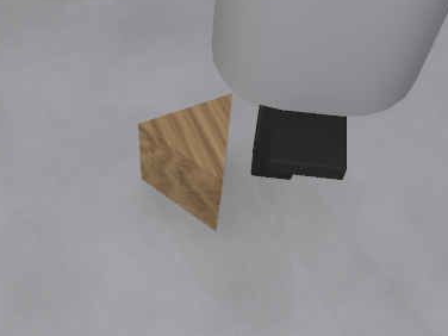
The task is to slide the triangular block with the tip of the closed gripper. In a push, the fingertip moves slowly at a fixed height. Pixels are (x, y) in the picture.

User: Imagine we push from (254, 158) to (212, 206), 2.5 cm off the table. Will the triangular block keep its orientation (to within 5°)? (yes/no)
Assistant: no
